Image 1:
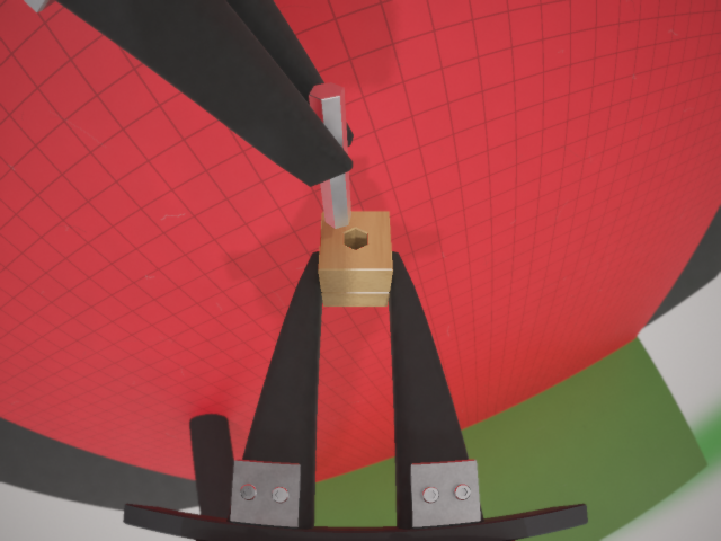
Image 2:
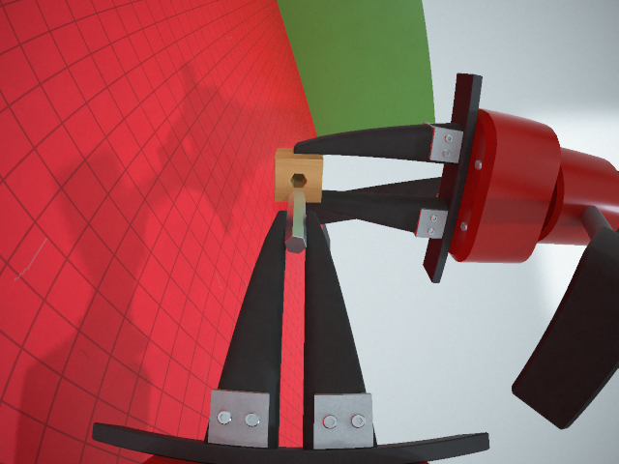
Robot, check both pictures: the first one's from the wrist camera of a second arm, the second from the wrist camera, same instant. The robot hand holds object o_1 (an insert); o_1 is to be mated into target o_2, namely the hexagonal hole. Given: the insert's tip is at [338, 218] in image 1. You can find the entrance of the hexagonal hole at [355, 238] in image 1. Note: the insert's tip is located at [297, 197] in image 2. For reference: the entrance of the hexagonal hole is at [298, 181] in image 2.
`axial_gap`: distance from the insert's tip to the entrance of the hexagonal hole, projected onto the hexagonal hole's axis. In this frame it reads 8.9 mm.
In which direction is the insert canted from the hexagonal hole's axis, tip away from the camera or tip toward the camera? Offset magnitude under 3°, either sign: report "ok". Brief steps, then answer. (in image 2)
Tip at [297, 197]
30 mm back along its center line: [296, 227]
If it were straight, that would be at [296, 225]
The difference has a component of 2.0 px away from the camera
At about 2.35 px/mm, that's 2.0 / 2.35 = 0.9 mm
Its tail end leans asin(0.9 / 30) = 2° that way, so its tip points toward the camera
Final answer: ok

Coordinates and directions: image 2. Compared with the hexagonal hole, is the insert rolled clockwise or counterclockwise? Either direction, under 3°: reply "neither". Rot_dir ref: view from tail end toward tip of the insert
clockwise

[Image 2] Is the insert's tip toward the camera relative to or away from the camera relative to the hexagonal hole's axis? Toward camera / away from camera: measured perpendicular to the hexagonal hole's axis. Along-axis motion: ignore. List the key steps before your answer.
Image 2: tip at [297, 197], hexagonal hole at [298, 181]
Image 1: tip at [338, 218], hexagonal hole at [355, 238]
Let g be the gap along the axis, d the offset away from image 2's camera, and s the offset to the right in image 2
s ≈ -0.5 mm
In image 2 it looks 7.5 mm out along the axis: 0.32 g + 0.95 d = 7.5
In image 1 it looks 5.7 mm out along the axis: 0.61 g - 0.02 d - 0.79 s = 5.7
Solving: g = 8.9 mm, d = 4.9 mm
Final answer: away
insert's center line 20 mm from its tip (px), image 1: [333, 167]
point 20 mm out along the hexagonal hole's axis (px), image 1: [355, 193]
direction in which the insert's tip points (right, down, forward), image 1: [0.03, 0.54, 0.84]
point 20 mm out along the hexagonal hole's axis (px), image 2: [298, 196]
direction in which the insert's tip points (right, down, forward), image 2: [-0.01, -0.49, 0.87]
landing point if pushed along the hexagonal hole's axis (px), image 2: [297, 190]
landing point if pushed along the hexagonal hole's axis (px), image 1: [339, 237]
